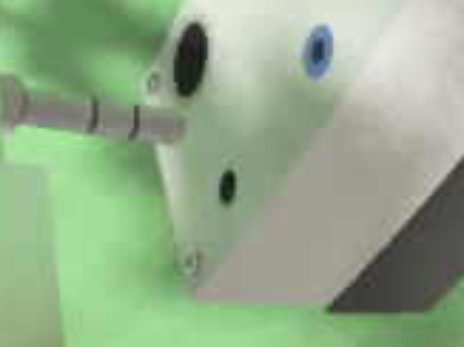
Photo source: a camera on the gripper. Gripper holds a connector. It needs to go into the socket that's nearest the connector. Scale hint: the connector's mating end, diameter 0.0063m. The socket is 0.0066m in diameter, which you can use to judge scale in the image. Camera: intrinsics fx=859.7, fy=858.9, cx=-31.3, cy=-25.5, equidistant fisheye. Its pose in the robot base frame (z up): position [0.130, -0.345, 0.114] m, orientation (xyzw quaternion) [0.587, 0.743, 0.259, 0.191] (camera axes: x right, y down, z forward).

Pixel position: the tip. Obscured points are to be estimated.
[179, 128]
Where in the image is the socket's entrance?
[227, 187]
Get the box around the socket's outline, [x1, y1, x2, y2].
[219, 169, 236, 205]
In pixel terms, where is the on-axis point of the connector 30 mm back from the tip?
[15, 104]
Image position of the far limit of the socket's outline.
[219, 186]
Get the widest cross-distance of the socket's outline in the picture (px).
36 px
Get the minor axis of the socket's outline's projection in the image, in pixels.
17 px
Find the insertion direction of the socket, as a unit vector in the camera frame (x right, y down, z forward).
[0.97, 0.18, 0.16]
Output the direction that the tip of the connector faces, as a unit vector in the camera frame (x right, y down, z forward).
[0.97, 0.18, 0.16]
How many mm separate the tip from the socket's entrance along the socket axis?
12 mm
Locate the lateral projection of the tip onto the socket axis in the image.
[168, 181]
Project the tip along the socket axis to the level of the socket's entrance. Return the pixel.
[238, 136]
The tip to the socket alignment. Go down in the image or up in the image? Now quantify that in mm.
Down, 10 mm
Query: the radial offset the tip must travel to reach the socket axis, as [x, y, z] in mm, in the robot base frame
[7.5, 0.0, 6.0]
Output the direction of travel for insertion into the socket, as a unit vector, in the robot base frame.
[0.00, 1.00, 0.00]
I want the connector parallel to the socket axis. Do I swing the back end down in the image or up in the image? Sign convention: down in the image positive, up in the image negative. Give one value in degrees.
0
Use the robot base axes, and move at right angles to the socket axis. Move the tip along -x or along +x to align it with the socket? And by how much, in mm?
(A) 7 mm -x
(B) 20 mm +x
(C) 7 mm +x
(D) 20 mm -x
C
